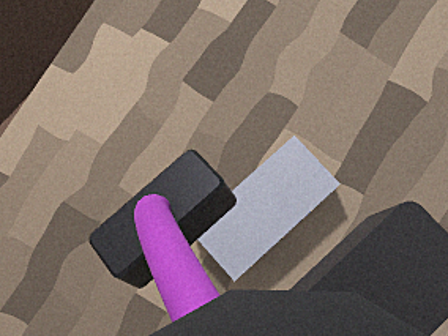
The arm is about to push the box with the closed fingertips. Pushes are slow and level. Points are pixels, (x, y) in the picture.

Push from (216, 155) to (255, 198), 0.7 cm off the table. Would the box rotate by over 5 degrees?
No
